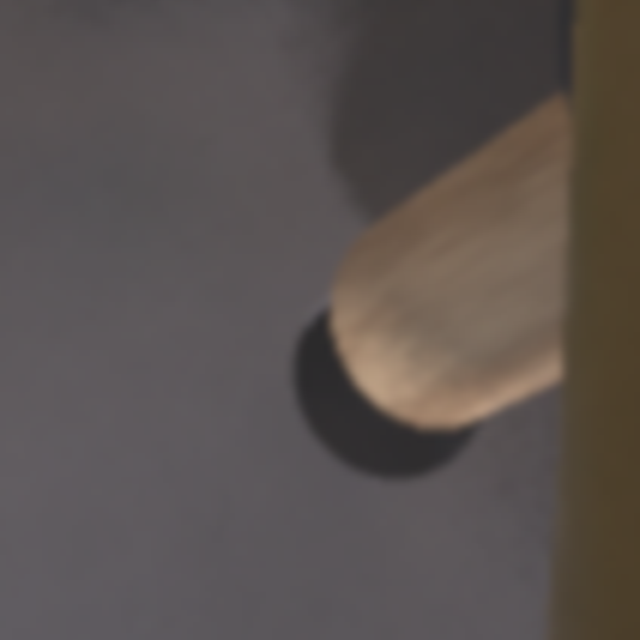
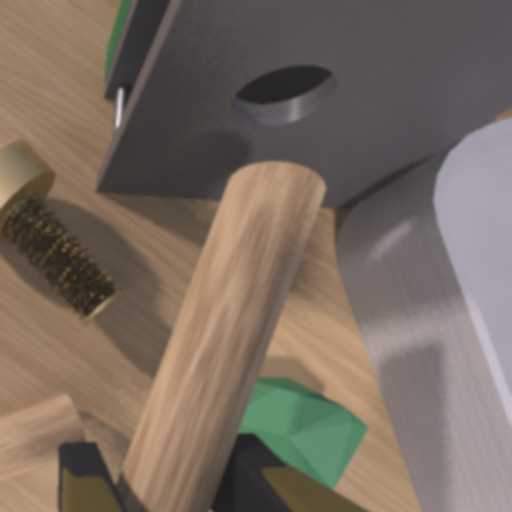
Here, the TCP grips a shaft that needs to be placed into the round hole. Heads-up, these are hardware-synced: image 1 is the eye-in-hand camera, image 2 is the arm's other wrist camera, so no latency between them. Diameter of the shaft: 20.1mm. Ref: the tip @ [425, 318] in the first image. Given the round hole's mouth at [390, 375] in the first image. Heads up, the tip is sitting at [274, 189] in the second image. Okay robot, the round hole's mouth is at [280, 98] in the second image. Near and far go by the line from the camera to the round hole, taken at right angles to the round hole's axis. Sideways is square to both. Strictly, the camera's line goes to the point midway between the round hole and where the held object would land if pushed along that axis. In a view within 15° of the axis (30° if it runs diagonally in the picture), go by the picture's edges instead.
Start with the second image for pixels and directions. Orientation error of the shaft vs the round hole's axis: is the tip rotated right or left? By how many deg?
Right, 13°

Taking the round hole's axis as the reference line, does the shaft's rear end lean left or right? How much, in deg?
Left, 13°

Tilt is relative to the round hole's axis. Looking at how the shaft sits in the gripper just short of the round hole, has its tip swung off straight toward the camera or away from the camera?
Its tip has swung 8° away from the camera.

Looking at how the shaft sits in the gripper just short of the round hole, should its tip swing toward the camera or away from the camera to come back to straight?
Its tip should swing 8° toward the camera.
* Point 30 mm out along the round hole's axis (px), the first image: [441, 295]
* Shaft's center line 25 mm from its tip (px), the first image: [551, 246]
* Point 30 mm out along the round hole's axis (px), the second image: [271, 224]
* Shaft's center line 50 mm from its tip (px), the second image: [200, 389]
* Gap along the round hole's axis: 22 mm
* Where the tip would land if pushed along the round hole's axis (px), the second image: [280, 99]
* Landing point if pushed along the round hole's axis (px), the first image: [390, 374]

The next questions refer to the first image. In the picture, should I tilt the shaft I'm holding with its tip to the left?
No
